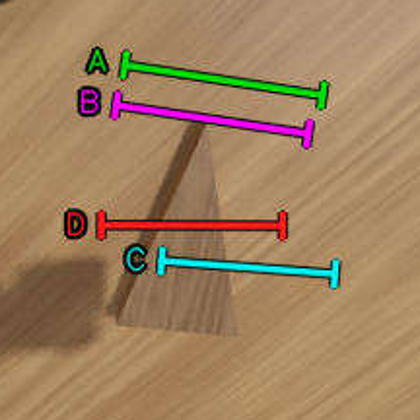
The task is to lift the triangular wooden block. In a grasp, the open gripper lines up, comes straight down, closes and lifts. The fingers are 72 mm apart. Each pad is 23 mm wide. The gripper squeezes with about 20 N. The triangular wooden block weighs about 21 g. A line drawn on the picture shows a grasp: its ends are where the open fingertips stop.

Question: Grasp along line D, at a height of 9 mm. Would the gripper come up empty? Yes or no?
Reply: No
